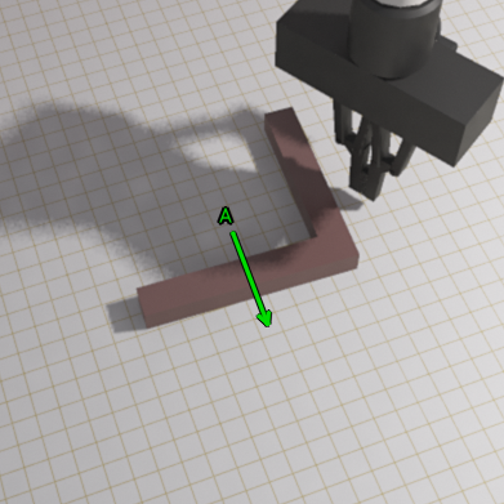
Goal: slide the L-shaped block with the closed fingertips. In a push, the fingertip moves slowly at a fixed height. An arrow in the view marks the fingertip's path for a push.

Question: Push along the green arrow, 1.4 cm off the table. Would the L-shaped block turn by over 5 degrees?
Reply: Yes
